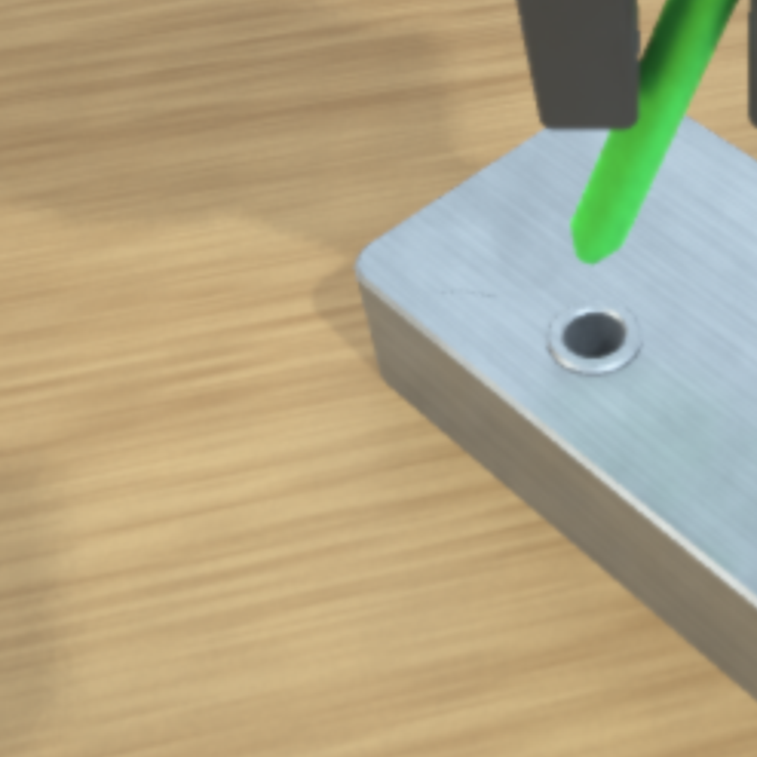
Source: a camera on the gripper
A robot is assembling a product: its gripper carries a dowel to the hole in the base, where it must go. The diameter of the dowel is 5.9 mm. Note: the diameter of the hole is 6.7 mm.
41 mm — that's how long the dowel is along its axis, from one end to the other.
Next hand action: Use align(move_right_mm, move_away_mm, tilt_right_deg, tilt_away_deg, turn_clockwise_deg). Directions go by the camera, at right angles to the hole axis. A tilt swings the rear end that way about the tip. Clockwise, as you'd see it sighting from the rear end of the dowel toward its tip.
align(0.0, -0.4, -20, 2, 0)
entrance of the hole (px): (594, 332)
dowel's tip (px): (588, 253)
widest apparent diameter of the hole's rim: 61 px
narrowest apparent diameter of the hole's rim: 46 px
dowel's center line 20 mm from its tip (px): (649, 116)
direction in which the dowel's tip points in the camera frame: [-0.34, 0.61, 0.71]
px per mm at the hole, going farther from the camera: 6.9
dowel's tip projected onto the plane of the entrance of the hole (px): (593, 330)
